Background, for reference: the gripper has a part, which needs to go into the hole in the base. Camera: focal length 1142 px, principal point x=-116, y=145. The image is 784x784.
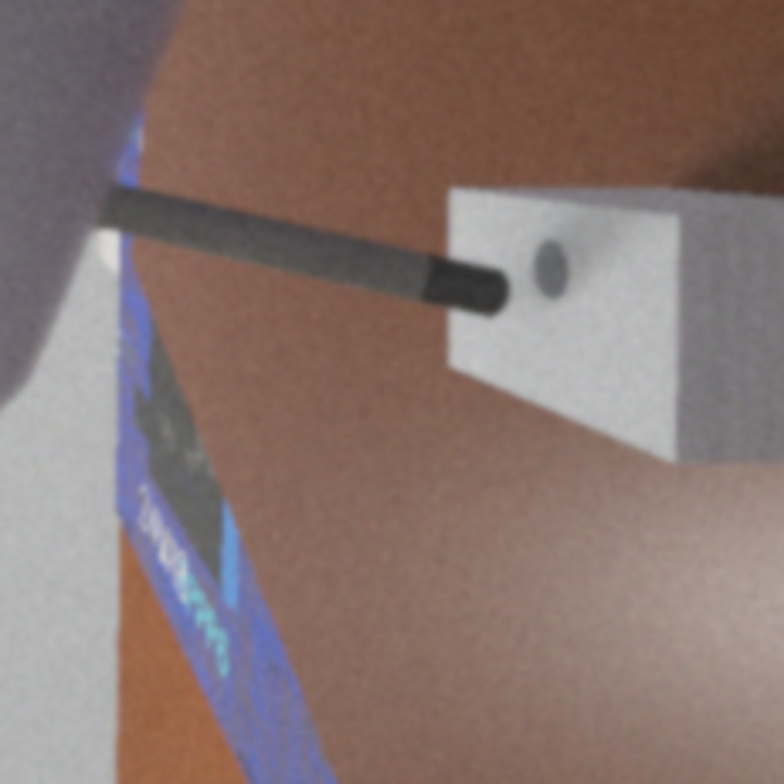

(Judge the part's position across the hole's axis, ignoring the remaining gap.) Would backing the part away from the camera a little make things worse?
Yes

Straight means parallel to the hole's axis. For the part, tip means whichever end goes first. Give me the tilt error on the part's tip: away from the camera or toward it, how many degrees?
Toward the camera, 3°

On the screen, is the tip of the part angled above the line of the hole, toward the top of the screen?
No

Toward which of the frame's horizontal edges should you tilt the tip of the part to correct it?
Toward the top edge

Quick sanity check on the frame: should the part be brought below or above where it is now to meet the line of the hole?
Above
